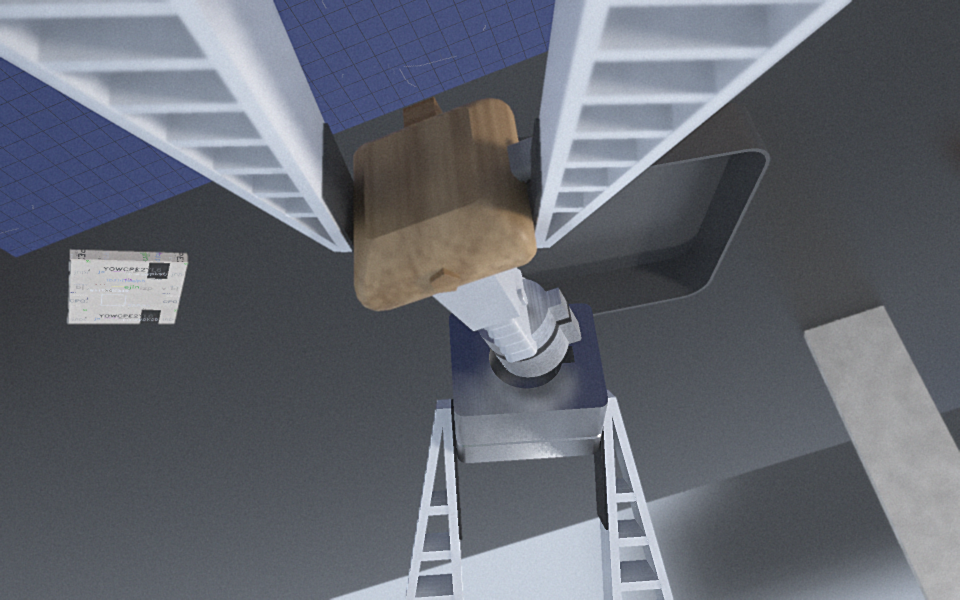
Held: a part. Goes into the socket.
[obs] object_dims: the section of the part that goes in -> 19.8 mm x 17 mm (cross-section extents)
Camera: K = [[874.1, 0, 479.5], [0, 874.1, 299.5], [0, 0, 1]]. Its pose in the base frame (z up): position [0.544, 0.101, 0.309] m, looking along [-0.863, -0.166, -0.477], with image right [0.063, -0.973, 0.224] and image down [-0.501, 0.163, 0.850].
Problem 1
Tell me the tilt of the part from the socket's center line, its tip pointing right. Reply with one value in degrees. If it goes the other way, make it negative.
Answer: 21
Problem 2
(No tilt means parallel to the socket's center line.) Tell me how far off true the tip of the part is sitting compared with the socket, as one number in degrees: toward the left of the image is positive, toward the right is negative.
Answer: -21°
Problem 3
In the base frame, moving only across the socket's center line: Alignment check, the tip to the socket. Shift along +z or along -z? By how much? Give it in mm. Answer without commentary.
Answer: 1 mm -z
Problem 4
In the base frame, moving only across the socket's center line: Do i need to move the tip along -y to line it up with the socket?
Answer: No
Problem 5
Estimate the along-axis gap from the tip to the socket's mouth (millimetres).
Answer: 5
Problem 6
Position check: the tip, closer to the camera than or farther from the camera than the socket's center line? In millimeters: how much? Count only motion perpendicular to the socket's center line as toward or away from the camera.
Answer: 0 mm
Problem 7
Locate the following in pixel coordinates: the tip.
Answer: (535, 346)
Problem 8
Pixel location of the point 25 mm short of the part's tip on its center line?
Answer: (495, 287)
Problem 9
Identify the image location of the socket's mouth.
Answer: (525, 357)
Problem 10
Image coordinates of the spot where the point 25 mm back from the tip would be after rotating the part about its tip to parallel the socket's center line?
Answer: (539, 278)
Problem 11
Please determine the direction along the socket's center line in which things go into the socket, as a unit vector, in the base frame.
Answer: [-0.99, -0.04, 0.14]
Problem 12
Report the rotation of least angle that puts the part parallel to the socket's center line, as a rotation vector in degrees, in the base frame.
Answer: [-3, -3, -21]
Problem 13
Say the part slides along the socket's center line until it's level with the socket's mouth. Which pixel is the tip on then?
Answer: (534, 358)
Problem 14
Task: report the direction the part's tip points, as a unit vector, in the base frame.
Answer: [-0.90, -0.41, 0.18]
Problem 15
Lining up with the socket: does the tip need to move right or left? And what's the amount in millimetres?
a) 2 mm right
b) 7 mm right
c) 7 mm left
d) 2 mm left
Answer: d
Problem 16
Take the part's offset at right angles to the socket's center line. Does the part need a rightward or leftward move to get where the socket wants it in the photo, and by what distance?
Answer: Leftward, 2 mm
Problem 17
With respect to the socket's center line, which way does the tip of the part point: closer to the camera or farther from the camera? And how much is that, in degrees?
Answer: 4° farther
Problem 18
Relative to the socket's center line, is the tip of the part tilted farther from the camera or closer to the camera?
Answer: Farther
